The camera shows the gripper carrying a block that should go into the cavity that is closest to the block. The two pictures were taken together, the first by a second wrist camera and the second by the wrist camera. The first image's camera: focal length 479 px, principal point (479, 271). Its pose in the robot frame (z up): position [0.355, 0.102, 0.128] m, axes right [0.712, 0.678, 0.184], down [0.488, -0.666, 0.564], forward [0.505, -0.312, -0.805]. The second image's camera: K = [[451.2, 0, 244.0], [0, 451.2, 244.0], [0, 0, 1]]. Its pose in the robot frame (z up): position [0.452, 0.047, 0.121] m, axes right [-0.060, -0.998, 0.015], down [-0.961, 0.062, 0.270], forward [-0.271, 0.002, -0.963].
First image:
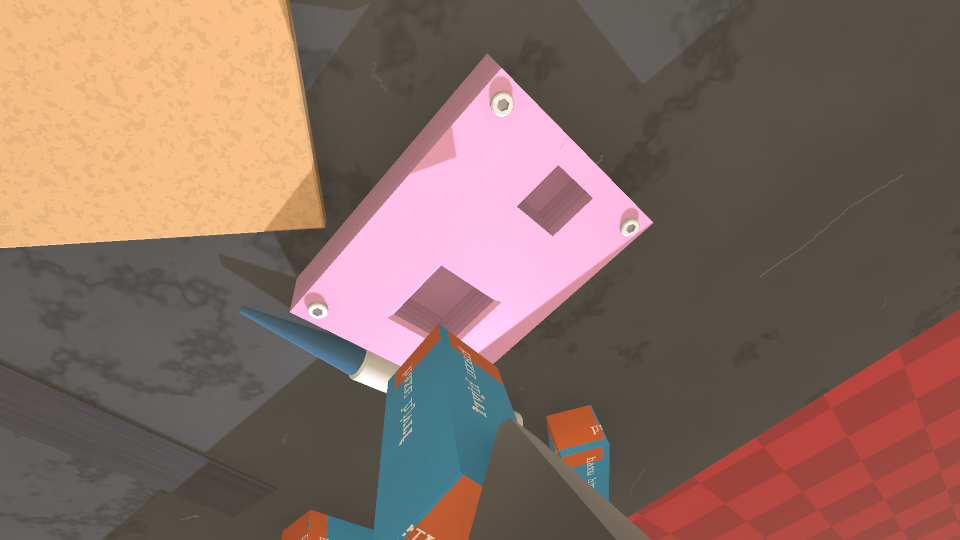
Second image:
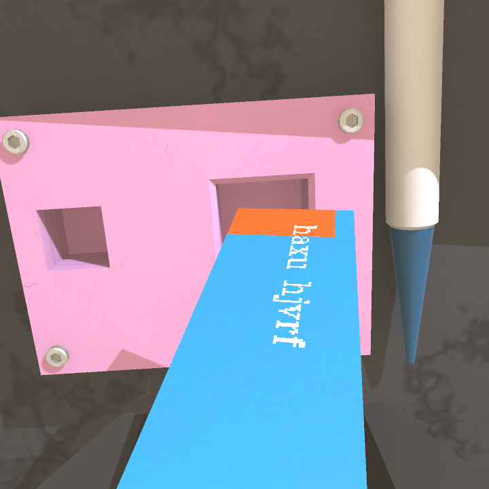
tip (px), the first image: (443, 374)
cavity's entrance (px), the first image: (445, 309)
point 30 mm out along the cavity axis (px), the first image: (460, 384)
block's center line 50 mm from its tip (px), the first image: (462, 516)
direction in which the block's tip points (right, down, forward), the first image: [-0.14, -0.27, 0.95]
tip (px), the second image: (295, 257)
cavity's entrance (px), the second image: (264, 227)
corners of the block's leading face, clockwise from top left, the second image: (238, 207), (353, 210), (348, 303), (245, 297)
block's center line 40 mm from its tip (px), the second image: (265, 443)
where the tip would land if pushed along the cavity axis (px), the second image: (283, 229)
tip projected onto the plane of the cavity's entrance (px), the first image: (434, 318)

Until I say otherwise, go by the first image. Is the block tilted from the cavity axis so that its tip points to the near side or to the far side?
far side

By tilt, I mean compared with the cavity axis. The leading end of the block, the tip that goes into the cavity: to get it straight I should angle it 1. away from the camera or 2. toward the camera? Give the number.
2

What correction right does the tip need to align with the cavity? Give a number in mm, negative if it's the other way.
3.8

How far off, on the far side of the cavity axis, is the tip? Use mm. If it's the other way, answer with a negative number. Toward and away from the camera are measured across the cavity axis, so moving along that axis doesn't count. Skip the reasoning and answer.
2.5

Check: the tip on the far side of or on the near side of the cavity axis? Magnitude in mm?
far side, 2.5 mm

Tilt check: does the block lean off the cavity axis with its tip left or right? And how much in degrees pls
0°

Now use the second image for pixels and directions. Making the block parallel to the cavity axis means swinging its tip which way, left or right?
left

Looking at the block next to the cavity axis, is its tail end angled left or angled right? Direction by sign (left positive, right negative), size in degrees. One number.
11
